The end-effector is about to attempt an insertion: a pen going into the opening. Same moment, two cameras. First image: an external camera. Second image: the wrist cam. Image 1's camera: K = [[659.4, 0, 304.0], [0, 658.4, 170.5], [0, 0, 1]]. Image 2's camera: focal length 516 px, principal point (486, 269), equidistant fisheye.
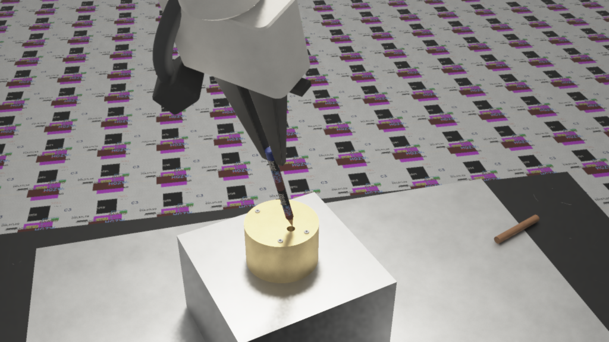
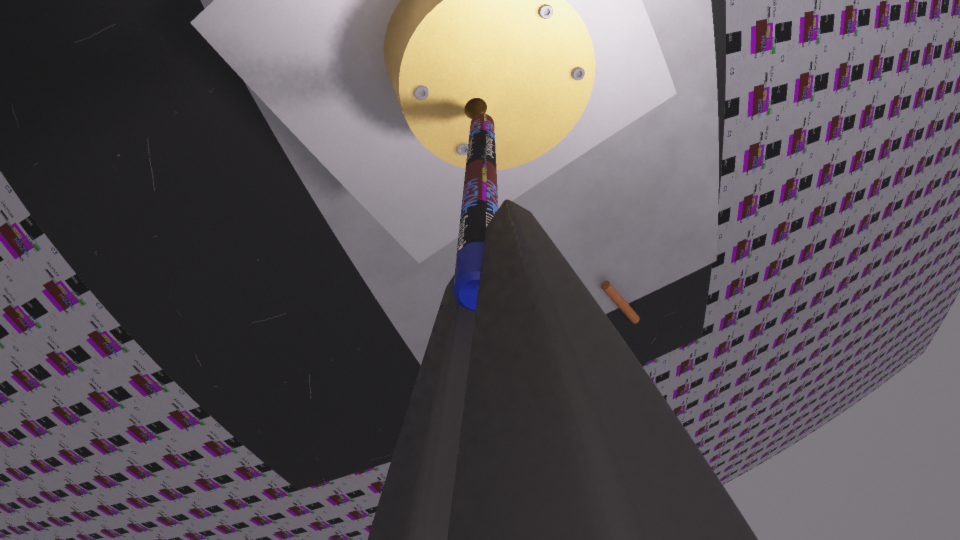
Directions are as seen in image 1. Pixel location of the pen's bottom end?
(292, 226)
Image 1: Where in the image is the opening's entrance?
(290, 228)
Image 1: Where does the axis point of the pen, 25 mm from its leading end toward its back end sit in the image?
(287, 211)
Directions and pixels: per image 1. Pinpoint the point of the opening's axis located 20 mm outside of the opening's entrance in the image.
(290, 212)
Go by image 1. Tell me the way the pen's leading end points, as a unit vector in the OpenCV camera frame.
[0.16, 0.62, 0.77]
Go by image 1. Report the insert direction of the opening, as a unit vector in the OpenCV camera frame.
[0.00, 0.82, 0.57]
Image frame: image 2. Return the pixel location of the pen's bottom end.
(482, 112)
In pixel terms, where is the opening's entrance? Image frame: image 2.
(475, 108)
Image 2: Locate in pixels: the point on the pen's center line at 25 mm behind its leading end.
(482, 132)
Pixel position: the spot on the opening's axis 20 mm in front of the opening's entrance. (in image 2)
(492, 130)
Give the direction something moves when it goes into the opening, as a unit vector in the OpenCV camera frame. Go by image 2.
[-0.28, -0.62, 0.73]
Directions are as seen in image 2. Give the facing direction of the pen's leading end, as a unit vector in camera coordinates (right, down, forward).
[0.00, -0.53, 0.85]
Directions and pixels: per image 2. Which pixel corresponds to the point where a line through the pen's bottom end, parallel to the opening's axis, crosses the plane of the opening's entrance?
(481, 111)
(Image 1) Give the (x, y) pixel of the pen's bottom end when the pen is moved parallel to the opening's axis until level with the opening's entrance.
(292, 227)
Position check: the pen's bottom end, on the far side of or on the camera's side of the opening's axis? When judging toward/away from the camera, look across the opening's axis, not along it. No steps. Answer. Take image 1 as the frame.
Far side
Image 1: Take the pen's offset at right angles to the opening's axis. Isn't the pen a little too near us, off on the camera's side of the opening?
No
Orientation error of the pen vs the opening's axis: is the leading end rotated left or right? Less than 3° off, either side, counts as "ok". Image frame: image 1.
Right
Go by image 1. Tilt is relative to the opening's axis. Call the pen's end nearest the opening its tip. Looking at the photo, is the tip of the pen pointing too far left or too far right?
It's pointing too far right.
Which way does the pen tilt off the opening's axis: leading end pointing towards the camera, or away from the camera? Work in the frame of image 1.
Away
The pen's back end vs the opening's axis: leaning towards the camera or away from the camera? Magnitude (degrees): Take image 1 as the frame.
16° towards
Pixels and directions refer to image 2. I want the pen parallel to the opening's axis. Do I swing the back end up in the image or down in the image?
Down
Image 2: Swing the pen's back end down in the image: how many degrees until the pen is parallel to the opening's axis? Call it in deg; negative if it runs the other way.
9
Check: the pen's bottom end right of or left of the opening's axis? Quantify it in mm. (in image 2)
2.3 mm right
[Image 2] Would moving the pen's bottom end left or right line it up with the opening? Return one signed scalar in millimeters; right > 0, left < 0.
-2.3
